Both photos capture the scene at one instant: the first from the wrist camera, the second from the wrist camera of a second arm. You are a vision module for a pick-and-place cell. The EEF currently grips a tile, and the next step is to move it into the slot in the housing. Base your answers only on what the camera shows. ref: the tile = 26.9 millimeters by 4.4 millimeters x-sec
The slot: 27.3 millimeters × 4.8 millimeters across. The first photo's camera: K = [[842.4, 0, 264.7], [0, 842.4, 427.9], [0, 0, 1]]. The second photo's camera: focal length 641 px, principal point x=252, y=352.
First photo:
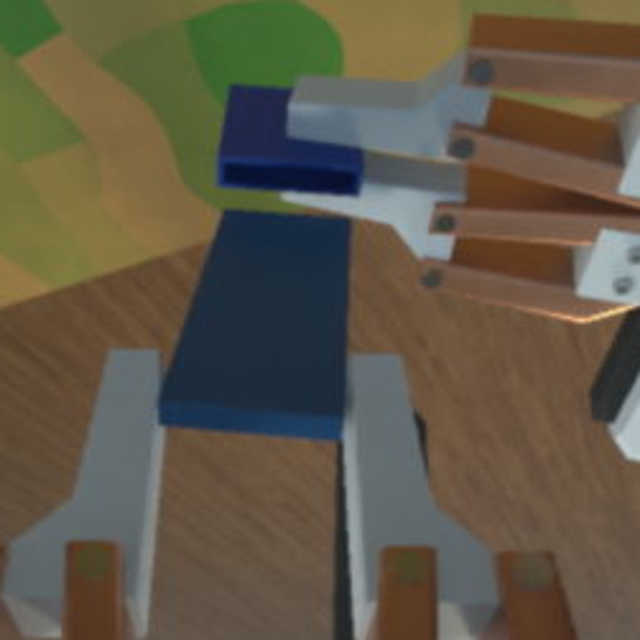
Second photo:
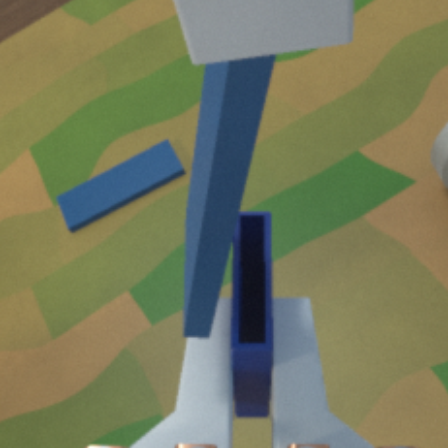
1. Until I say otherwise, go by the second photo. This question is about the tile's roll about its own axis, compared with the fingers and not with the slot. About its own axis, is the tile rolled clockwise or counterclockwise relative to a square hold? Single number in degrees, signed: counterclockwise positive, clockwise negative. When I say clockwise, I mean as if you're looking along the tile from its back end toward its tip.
-1
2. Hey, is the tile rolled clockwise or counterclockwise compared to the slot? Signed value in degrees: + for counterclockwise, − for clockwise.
2
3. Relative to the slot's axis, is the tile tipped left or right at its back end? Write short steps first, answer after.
Tip at x=196, y=273
30 mm back along its center line: x=219, y=143
If it were straight, that would be at x=179, y=150
The difference has a component of 39.9 px right
At about 7.33 px/mm, that's 39.9 / 7.33 = 5.4 mm
Its back end leans asin(5.4 / 30) = 10° that way, so its tip points left
Answer: right
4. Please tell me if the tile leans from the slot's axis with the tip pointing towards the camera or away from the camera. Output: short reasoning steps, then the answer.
If it were straight, the tile would be seen about 34° from end-on
It's seen about 37° from end-on
Its back end leans 37 - 34 = 3° away from the camera, so its tip points towards the camera
Answer: towards
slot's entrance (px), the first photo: x=289, y=177
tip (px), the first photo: x=287, y=222
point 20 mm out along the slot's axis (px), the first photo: x=286, y=233
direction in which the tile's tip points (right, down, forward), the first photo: [0.10, -0.59, 0.80]
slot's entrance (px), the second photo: x=252, y=276
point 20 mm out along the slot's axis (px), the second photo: x=252, y=203
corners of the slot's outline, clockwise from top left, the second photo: x=239, y=215, x=264, y=215, x=266, y=343, x=238, y=343
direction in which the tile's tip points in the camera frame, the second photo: [-0.18, 0.49, 0.85]
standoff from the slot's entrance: 1.2 mm
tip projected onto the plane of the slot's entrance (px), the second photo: x=197, y=277
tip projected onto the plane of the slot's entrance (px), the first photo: x=287, y=219
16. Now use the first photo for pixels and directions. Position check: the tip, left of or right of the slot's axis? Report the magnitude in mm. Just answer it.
0.1 mm left
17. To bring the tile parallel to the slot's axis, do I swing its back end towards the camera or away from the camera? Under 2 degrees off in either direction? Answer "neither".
away
